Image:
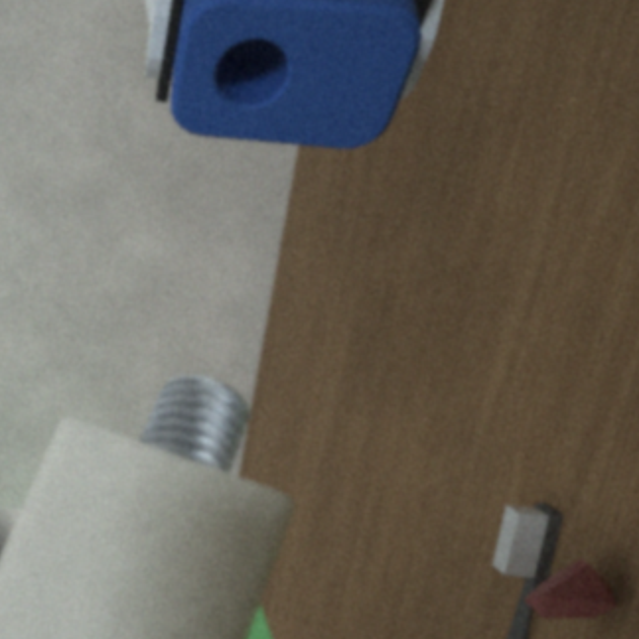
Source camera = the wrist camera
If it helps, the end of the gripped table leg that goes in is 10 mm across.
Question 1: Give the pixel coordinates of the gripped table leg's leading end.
(205, 402)
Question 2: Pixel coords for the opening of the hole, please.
(251, 74)
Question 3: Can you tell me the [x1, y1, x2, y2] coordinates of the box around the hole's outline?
[216, 40, 288, 106]
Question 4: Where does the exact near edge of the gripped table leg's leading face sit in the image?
(203, 373)
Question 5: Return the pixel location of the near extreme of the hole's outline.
(252, 41)
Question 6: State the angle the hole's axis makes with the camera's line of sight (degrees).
29.0
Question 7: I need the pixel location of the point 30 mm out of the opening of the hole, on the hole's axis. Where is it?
(253, 193)
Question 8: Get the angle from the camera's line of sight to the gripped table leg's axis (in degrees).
54.8
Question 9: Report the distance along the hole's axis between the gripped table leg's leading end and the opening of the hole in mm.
68.8 mm
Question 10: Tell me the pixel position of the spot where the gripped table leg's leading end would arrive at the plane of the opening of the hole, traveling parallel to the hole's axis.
(216, 70)
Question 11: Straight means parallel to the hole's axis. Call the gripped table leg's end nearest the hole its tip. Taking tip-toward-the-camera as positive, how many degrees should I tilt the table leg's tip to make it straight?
-5.4 degrees
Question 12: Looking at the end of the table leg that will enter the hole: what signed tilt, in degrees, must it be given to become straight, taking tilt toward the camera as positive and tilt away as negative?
-5.4°
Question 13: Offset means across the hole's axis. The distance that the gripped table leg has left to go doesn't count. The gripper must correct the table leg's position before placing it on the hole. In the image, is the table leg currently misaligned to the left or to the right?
To the left
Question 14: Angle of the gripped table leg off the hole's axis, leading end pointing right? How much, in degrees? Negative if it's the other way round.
16.3
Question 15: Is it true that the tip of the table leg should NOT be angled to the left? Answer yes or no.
no
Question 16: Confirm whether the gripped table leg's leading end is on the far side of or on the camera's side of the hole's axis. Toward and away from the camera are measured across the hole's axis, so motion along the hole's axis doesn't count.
Camera's side
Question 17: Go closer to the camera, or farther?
Farther.
